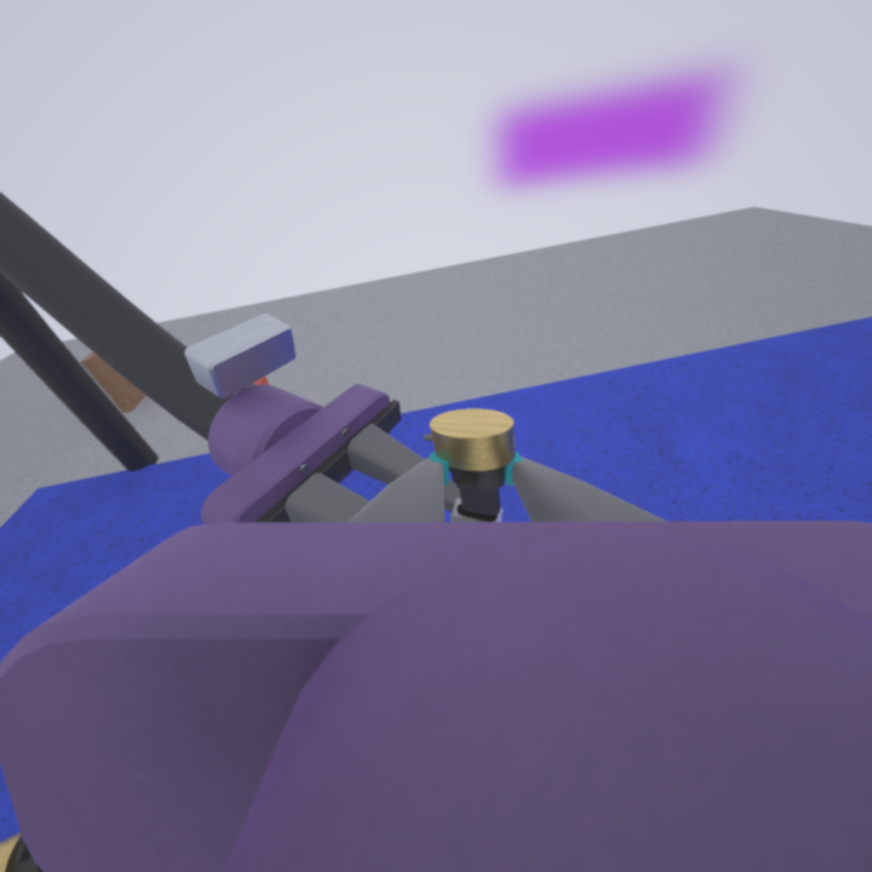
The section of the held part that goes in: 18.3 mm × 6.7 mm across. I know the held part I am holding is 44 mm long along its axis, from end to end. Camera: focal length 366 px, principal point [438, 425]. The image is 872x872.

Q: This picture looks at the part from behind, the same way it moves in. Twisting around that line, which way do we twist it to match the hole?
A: Counterclockwise.
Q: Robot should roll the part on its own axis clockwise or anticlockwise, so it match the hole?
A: anticlockwise
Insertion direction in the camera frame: [0.01, 0.75, 0.66]
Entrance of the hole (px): [477, 512]
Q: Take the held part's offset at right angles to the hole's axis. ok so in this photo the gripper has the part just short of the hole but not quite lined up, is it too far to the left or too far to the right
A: too far to the right
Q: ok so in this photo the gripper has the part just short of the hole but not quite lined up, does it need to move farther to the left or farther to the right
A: farther to the left
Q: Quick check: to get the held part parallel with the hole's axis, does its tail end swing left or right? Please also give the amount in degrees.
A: 11° right
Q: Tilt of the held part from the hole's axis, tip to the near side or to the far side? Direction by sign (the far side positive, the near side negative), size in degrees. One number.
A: -12
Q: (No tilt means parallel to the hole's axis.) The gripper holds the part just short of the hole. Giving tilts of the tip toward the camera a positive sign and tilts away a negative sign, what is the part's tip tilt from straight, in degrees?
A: +12°
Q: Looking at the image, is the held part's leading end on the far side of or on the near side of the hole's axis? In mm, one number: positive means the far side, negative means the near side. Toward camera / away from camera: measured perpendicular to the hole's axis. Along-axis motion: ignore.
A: -1
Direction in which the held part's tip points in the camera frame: [0.15, 0.88, 0.45]
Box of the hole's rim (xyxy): [457, 502, 497, 521]
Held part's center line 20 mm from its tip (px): [476, 472]
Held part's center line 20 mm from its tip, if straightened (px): [484, 479]
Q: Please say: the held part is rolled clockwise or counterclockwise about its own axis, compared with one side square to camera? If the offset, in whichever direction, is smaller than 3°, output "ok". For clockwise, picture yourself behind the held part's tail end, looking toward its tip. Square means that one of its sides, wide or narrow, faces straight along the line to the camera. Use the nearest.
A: Clockwise
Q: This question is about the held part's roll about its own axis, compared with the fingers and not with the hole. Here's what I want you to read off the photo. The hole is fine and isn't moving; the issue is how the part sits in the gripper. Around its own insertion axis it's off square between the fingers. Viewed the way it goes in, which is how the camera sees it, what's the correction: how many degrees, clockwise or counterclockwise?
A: 25 degrees counterclockwise
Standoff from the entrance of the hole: 5 mm
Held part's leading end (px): [481, 508]
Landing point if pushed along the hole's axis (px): [480, 514]
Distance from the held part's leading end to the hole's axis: 2 mm
